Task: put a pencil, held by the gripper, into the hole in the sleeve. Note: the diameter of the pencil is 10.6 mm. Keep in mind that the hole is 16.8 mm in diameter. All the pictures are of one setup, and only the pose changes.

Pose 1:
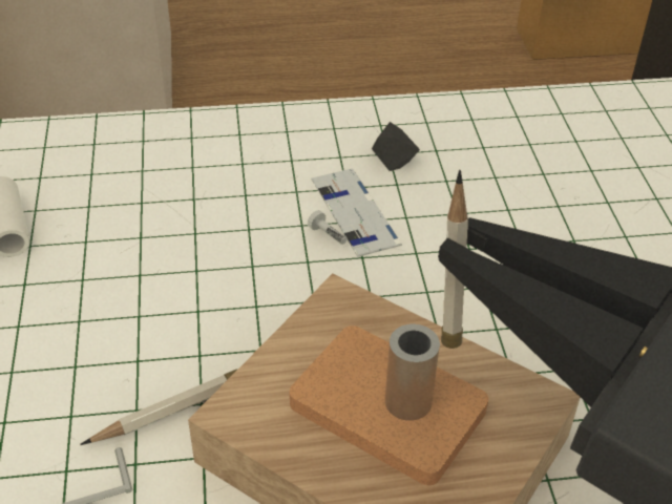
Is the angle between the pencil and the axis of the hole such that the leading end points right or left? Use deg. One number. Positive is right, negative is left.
4
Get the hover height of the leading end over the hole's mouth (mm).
1.4 mm

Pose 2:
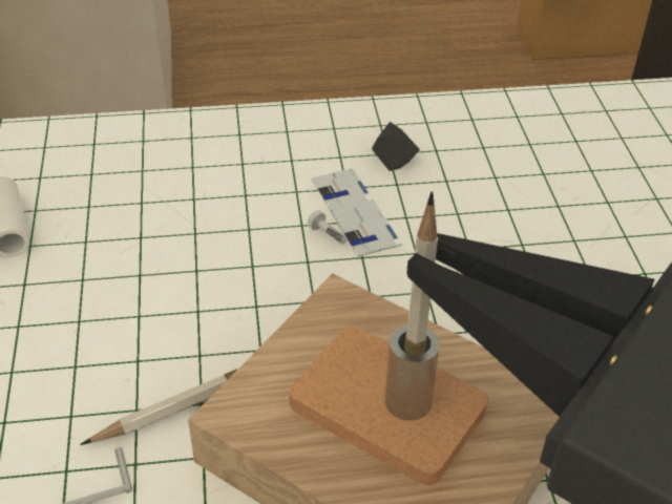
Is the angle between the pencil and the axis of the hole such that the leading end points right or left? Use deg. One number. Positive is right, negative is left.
0
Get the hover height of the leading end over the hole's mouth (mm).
0.1 mm

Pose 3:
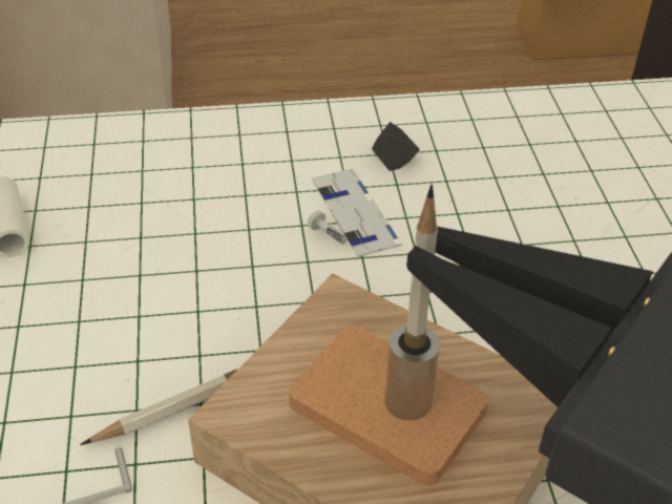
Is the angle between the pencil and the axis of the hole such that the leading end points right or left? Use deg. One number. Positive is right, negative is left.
0
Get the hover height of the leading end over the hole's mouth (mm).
0.5 mm

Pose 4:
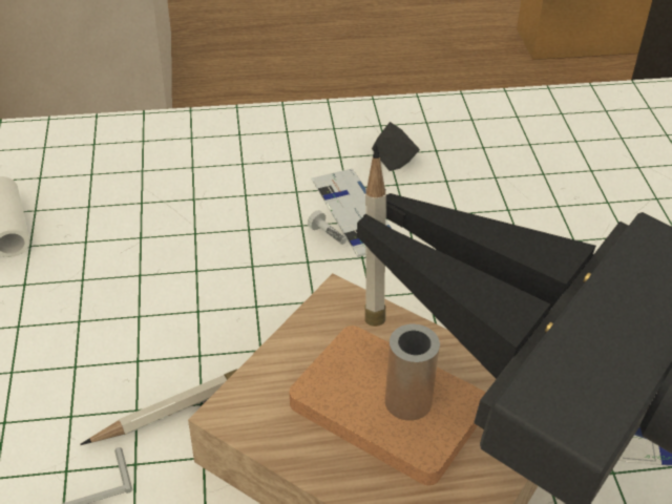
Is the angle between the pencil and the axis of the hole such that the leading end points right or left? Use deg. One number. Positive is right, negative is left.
3
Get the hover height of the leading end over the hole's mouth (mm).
7.8 mm

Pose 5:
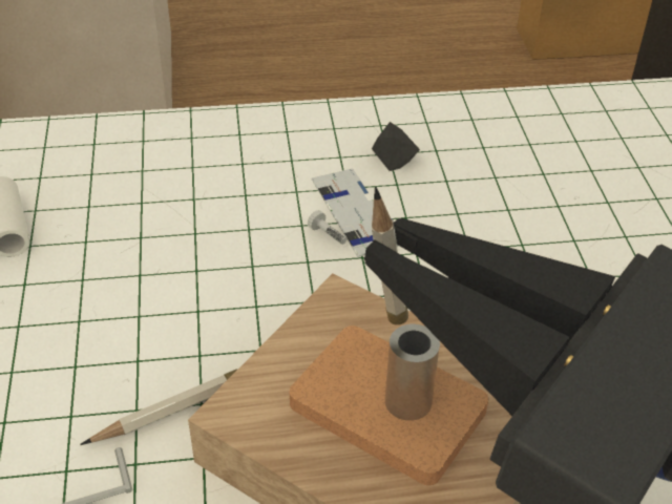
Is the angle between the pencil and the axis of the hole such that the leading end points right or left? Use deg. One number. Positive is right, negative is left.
8
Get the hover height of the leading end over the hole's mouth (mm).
12.2 mm
